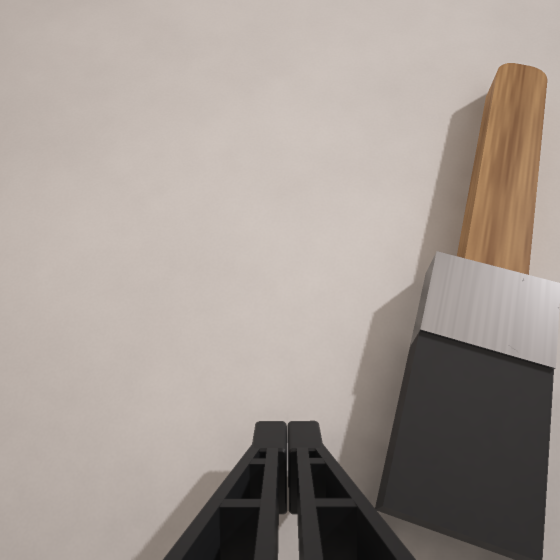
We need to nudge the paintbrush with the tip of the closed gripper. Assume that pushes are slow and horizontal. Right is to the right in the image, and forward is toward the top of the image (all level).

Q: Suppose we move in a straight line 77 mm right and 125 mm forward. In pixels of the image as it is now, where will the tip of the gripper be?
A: (488, 101)

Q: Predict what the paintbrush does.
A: It slides along with almost no turn.
